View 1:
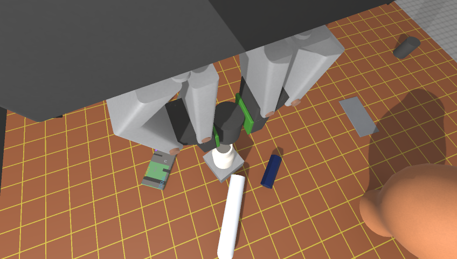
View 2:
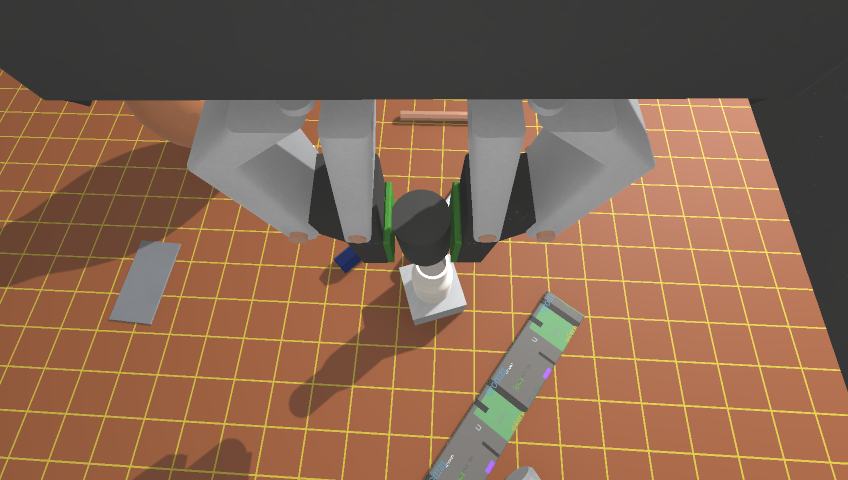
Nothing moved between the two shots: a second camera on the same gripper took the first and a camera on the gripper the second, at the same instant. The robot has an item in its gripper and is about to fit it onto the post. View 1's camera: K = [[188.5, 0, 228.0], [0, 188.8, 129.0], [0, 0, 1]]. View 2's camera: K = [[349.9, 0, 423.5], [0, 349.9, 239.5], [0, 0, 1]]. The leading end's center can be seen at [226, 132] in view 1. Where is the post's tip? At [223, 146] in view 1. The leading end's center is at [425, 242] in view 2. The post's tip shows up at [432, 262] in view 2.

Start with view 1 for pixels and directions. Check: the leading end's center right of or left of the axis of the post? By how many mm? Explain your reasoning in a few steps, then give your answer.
Leading end at [226, 132], post at [223, 146]
Gap along the axis ≈ 27.7 mm
Pushed straight on, it lands at [225, 144]
Its miss has a component of 2.6 px right
Scale that way ≈ 1.21 px/mm
Offset = 2.6 / 1.21 = 2.1 mm
So: right, 2.1 mm
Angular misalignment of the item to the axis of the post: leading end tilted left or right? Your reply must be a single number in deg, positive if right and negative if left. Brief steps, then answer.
Leading end at [226, 132]
20 mm back along its center line: [227, 118]
If it were straight, that would be at [226, 119]
The difference has a component of 1.2 px right
At about 1.69 px/mm, that's 1.2 / 1.69 = 0.7 mm
Its top leans asin(0.7 / 20) = 2° that way, so its leading end points left
So: -2
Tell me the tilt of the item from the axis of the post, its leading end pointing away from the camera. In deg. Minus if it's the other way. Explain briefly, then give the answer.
Leading end at [226, 132]
20 mm back along its center line: [227, 118]
If it were straight, that would be at [226, 119]
The difference has a component of 1.1 px farther from the camera
At about 1.53 px/mm, that's 1.1 / 1.53 = 0.7 mm
Its top leans asin(0.7 / 20) = 2° that way, so its leading end points closer to the camera
So: -2
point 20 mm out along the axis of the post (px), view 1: [223, 137]
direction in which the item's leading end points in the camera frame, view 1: [-0.06, 0.41, 0.91]
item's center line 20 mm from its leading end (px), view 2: [421, 221]
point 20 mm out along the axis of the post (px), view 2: [432, 248]
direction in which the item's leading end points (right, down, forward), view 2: [0.07, 0.33, 0.94]
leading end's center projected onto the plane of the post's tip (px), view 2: [426, 263]
